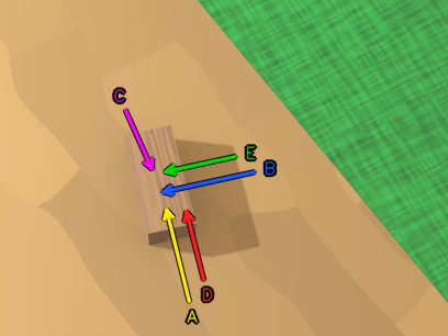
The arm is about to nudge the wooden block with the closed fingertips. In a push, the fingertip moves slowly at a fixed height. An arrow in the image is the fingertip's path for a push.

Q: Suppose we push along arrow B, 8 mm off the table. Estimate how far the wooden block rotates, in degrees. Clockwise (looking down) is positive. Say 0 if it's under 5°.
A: 38
